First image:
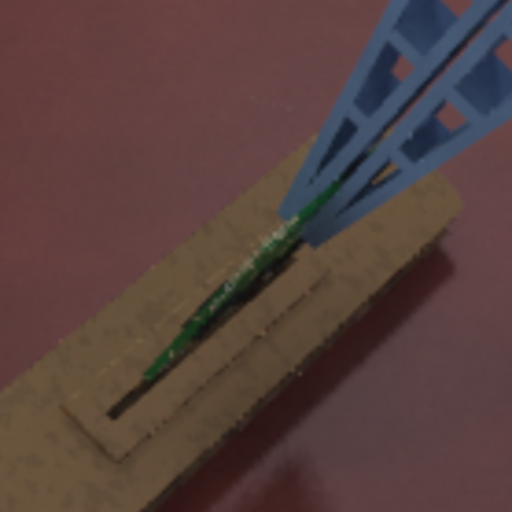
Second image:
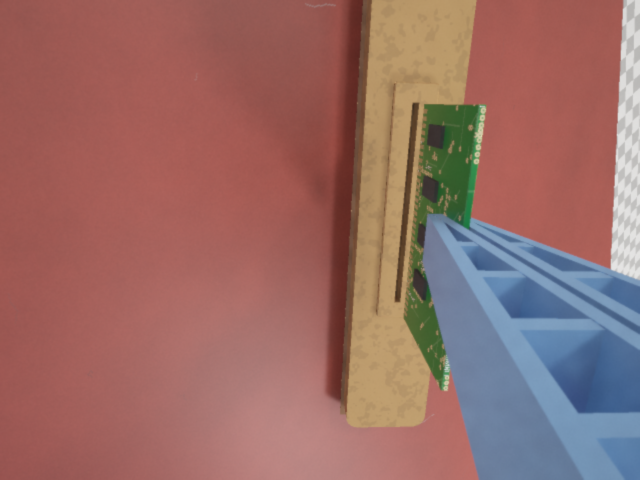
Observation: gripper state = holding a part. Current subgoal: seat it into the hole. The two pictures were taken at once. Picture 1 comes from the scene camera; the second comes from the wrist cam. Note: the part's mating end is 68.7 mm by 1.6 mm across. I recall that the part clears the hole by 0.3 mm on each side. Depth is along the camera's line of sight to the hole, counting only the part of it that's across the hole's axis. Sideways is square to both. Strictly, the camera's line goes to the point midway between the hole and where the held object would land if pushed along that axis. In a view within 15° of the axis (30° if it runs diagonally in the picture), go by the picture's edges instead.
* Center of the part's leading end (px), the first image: (239, 296)
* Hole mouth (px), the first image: (205, 333)
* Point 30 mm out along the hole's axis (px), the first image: (291, 239)
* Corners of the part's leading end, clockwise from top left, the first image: (144, 373), (320, 220), (326, 226), (151, 379)
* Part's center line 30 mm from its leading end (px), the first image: (327, 200)
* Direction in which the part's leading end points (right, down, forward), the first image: [-0.53, 0.54, 0.65]
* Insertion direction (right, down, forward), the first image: [-0.53, 0.55, 0.65]
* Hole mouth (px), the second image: (405, 209)
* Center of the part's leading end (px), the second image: (415, 218)
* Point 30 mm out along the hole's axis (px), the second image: (432, 234)
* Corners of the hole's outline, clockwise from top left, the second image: (412, 104), (419, 104), (400, 300), (394, 300)
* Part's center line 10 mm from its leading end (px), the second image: (424, 227)
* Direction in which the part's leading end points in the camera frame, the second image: [-0.06, -0.29, 0.95]
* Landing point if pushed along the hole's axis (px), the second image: (405, 209)
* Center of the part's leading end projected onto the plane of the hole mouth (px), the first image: (206, 333)
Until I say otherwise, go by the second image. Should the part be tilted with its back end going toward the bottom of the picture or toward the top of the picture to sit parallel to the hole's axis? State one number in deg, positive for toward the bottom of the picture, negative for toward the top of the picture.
0
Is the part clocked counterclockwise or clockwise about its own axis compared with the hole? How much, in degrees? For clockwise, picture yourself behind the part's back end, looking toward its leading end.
0°
